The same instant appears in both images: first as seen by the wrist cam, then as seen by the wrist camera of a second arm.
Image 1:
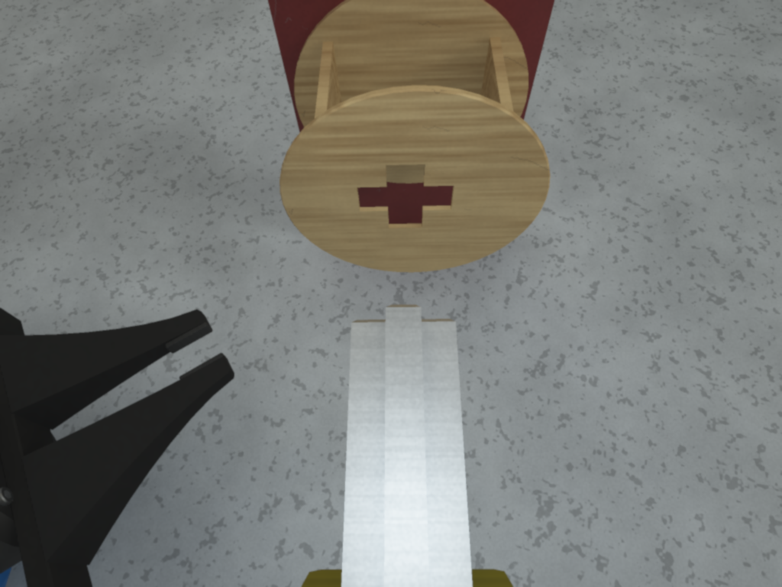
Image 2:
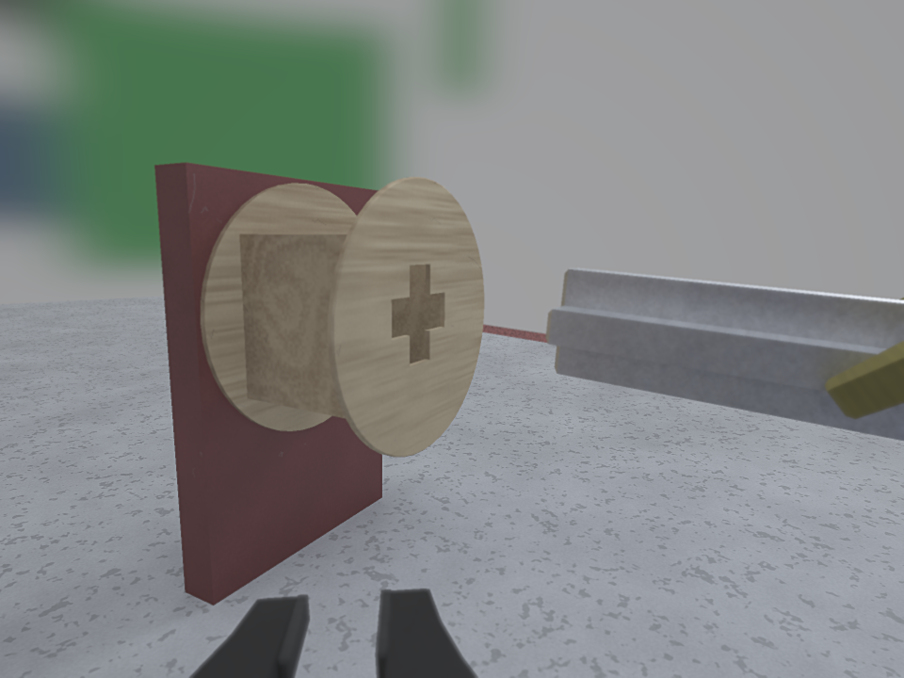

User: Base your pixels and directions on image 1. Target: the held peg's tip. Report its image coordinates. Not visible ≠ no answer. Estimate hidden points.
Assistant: [403, 323]

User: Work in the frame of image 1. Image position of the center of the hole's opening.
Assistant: [405, 198]

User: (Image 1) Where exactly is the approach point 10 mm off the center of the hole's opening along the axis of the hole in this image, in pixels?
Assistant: [405, 226]

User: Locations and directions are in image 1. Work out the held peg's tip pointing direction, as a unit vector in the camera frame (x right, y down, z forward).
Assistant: [0.00, -0.90, 0.44]

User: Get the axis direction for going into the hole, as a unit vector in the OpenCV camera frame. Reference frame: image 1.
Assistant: [0.00, -0.87, 0.50]

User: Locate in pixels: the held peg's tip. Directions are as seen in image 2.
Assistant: [563, 319]

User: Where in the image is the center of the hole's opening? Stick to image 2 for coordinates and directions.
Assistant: [420, 314]

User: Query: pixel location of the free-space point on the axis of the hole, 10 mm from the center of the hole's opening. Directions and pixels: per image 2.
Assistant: [451, 317]

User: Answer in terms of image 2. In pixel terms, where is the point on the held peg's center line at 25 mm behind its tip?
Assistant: [673, 335]

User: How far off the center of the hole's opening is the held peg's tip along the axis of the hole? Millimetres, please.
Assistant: 41.0 mm

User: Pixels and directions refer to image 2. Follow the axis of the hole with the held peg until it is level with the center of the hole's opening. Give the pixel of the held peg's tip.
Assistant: [418, 308]

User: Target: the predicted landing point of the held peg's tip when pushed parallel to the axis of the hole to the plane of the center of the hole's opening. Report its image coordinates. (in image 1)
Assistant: [401, 194]

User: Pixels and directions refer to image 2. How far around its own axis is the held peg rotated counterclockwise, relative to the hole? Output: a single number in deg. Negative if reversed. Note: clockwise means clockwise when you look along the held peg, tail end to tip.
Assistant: 0

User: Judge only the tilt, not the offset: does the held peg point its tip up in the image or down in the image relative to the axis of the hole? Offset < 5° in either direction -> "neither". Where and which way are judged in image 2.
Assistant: neither

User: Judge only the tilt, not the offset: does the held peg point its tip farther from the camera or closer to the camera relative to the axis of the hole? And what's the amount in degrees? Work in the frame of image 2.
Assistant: 0°

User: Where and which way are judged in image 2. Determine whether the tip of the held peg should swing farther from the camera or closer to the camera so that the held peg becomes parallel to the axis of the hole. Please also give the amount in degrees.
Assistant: 0°

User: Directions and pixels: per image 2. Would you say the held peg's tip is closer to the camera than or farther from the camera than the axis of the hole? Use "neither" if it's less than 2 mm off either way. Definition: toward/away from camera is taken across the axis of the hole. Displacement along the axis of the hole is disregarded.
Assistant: neither

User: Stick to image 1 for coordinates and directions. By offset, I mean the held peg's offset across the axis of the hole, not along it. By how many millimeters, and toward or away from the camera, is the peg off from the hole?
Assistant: 1.8 mm toward the camera.

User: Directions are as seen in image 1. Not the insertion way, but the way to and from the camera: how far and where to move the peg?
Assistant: 1.8 mm farther from the camera
